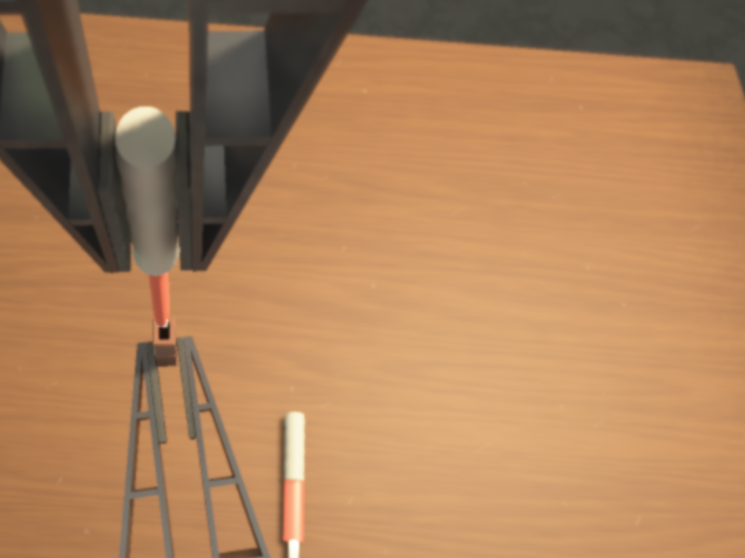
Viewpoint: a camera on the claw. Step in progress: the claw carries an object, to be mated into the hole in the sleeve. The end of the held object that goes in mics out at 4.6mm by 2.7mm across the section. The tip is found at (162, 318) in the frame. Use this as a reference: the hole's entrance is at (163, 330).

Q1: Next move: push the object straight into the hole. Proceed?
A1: Yes. It's lined up and straight, so guide it straight in.
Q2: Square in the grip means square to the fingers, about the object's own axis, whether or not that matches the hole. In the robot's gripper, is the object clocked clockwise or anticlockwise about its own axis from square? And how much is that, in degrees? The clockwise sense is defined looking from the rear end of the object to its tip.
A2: 0.0 degrees
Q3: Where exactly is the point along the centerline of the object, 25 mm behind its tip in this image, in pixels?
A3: (158, 281)
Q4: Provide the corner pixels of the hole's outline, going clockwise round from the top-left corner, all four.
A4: (158, 322), (169, 322), (169, 339), (158, 339)
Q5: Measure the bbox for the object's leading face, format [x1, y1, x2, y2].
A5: [156, 310, 167, 327]
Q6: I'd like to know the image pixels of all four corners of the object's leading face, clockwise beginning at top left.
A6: (156, 310), (167, 310), (167, 327), (156, 327)
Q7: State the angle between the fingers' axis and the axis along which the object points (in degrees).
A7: 1.0
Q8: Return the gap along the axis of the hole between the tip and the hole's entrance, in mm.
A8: 10
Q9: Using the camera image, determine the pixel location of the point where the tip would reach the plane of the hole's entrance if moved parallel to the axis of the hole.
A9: (163, 331)
